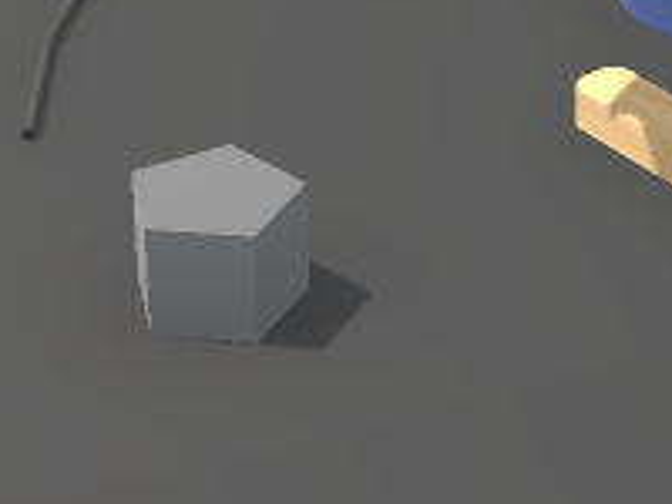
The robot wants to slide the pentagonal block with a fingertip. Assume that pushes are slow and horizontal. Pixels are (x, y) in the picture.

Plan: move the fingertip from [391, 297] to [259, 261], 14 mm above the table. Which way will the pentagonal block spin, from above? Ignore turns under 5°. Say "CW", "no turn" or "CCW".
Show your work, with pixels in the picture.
In the picture, it goes mostly left.
The center of mass is at [215, 244]. Projected to the push's height, it's at [216, 250].
The push's line passes through the center of mass.
Pushing left, through the center of mass, slides it with almost no turn.
Answer: no turn
